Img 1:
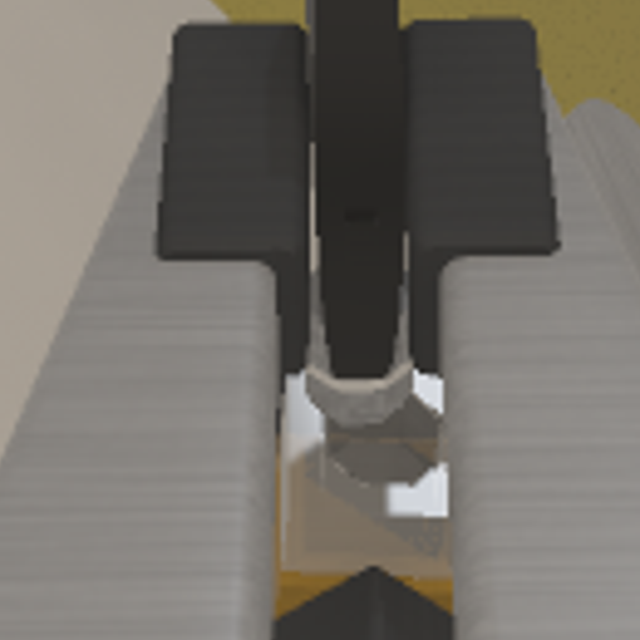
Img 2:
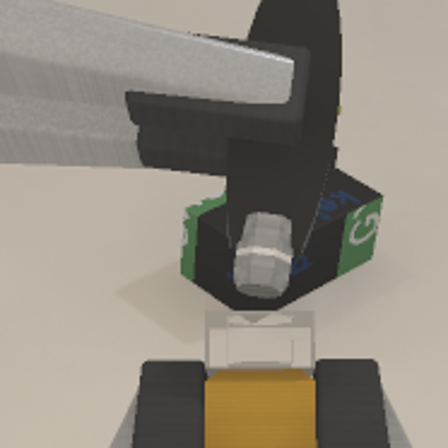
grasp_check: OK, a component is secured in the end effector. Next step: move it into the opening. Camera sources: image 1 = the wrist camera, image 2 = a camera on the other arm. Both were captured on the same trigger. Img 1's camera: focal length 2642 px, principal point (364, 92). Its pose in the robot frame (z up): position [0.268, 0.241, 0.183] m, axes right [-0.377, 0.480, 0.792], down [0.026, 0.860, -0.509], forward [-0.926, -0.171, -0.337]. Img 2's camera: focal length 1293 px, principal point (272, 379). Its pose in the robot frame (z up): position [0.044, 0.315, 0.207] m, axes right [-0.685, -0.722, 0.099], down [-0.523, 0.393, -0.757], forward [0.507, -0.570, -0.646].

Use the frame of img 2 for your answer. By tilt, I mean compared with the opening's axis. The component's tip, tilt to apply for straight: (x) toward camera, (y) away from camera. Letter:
y
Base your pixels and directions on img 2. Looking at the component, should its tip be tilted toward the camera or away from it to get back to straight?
away
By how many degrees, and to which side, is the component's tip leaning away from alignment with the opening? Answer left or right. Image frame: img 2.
8 degrees, left
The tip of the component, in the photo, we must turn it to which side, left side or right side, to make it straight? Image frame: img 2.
right
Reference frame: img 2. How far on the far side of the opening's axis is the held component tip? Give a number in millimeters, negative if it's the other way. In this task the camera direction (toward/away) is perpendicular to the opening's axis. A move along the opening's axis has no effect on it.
2
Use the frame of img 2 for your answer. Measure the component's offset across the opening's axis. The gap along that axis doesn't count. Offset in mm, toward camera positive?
-2 mm
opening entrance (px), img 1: (385, 435)
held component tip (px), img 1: (359, 396)
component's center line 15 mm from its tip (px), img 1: (356, 196)
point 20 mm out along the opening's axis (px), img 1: (422, 206)
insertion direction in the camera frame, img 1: [-0.10, 0.72, 0.69]
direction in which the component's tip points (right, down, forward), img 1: [0.01, 0.81, 0.58]
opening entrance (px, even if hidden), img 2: (259, 319)
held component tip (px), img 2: (259, 290)
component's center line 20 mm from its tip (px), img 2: (282, 126)
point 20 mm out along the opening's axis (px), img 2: (258, 143)
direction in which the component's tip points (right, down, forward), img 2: [-0.14, 0.97, -0.22]
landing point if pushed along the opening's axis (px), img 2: (259, 322)
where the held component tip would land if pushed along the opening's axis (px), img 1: (353, 434)
